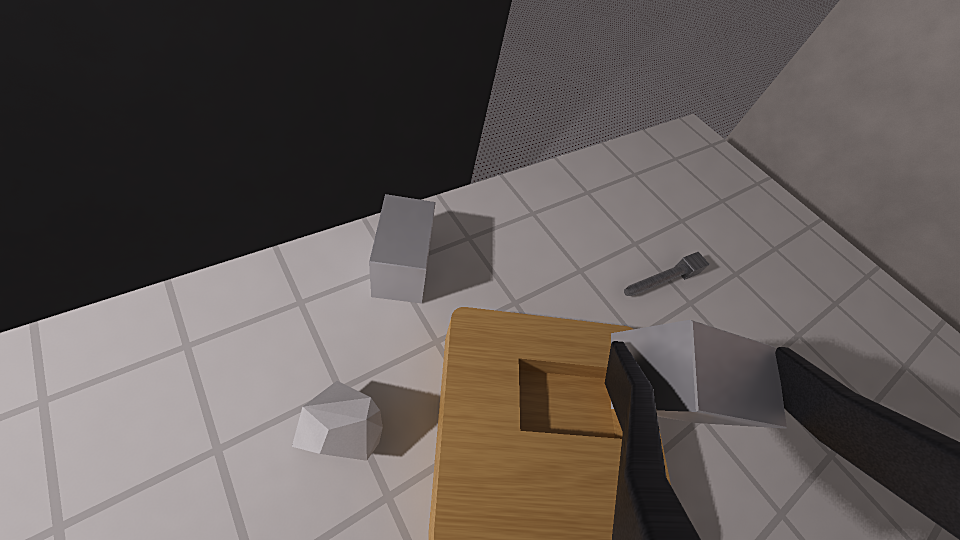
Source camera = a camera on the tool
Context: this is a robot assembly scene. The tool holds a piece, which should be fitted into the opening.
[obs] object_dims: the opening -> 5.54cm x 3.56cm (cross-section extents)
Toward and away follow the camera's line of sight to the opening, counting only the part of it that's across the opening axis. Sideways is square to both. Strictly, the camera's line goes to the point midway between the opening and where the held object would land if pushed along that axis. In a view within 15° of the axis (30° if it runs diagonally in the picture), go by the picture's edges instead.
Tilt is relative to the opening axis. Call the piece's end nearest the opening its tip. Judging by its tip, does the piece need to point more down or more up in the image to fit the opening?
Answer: down
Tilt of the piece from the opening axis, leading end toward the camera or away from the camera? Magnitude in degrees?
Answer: toward, 7°
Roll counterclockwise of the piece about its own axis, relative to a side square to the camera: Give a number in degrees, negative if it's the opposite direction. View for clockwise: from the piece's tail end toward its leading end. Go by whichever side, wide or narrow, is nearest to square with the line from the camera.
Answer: -10
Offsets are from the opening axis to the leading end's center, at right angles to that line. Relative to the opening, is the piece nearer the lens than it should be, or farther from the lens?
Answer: Farther
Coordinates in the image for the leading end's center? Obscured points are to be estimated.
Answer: [653, 379]
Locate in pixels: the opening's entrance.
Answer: [573, 397]
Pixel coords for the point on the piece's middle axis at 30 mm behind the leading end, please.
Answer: [720, 376]
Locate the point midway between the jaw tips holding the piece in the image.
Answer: [695, 366]
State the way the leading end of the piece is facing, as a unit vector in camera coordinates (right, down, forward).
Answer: [-0.47, 0.26, 0.84]
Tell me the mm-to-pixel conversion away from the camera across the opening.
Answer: 1.8
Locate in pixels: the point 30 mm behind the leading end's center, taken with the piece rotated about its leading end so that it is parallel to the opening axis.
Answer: [696, 352]
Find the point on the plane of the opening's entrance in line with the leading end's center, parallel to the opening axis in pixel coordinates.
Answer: [614, 404]
